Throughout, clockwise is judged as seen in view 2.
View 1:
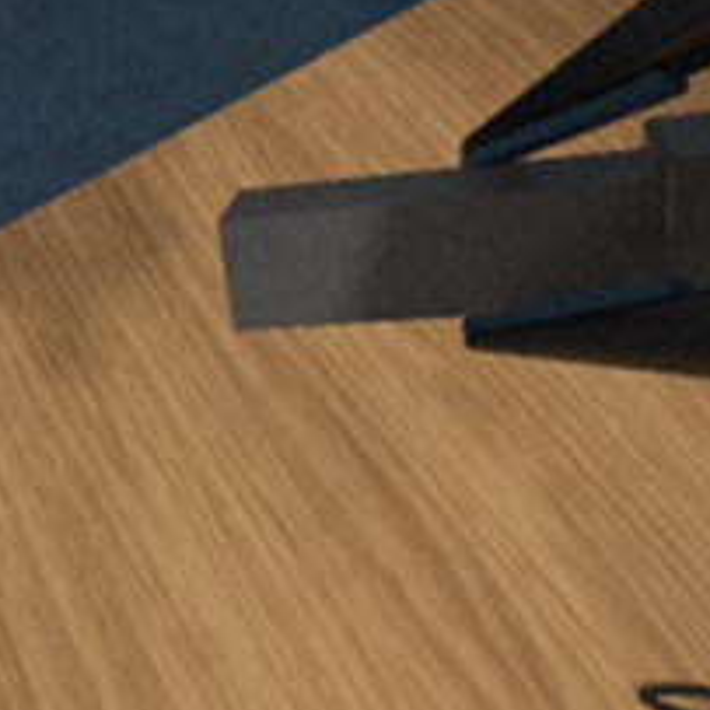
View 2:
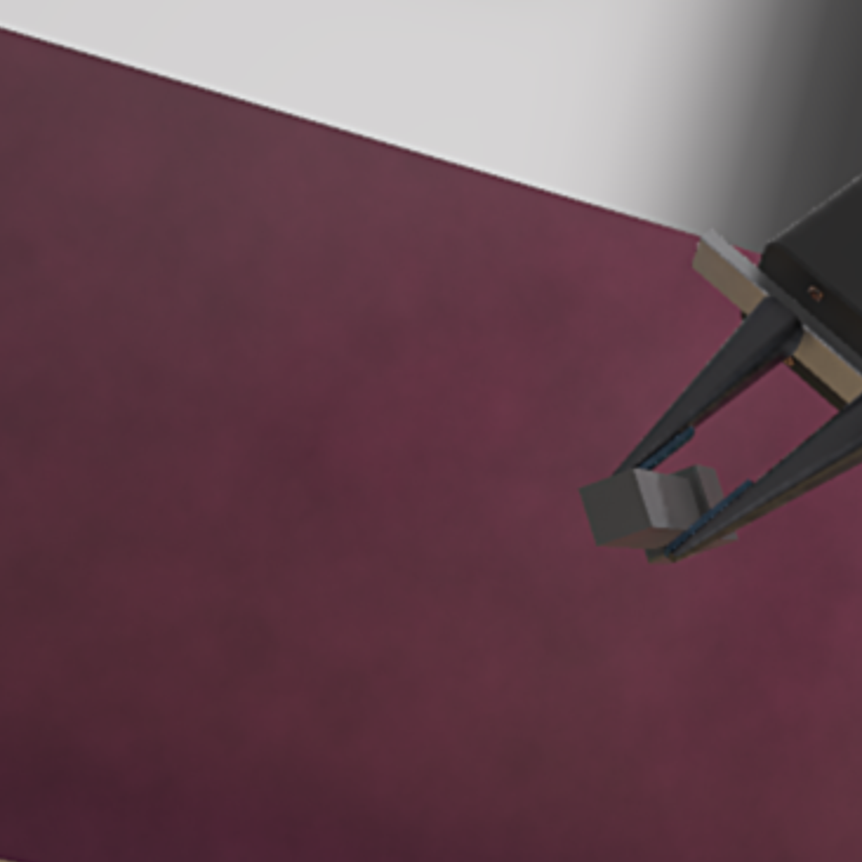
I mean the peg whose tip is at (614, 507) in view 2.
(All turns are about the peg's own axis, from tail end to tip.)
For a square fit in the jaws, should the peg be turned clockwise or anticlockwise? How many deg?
Anticlockwise, 29 deg
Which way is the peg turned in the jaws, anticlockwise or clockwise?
Clockwise
